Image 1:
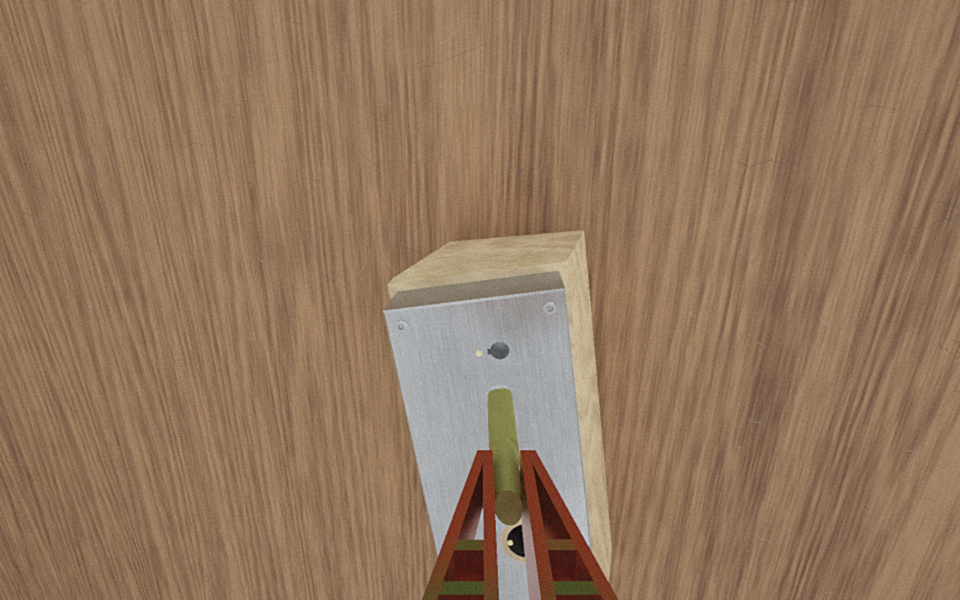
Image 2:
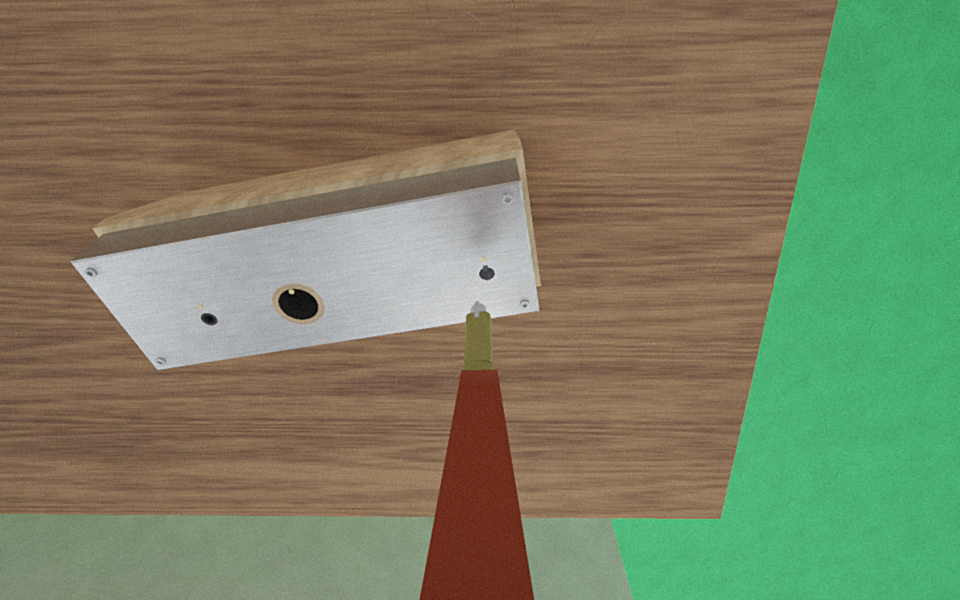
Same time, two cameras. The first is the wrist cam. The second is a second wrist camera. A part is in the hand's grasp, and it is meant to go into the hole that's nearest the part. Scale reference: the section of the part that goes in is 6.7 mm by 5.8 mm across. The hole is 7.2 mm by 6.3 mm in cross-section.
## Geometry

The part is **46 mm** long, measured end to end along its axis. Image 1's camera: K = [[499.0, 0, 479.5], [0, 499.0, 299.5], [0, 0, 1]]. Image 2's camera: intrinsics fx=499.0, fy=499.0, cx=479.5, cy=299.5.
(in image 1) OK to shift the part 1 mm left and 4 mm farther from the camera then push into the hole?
Not yet. That move goes the wrong way. Tilt the part's back end 3 deg left, pivoting on its tip. Move the part 1 mm left and 4 mm closer to the camera. Then slide it straight in.
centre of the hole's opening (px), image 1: (499, 350)
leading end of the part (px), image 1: (500, 392)
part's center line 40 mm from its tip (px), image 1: (507, 489)
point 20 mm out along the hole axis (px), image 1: (498, 379)
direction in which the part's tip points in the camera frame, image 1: [0.00, -0.33, 0.94]
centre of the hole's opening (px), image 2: (486, 273)
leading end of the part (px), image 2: (478, 308)
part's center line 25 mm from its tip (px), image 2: (478, 360)
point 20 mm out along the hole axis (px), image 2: (488, 304)
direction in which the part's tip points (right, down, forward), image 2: [0.00, -0.65, 0.76]
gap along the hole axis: 21 mm
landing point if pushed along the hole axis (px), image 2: (477, 275)
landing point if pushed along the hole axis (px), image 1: (501, 360)

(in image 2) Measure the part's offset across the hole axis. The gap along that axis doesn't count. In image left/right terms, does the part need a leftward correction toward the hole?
No

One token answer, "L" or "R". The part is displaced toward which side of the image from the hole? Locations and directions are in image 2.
L
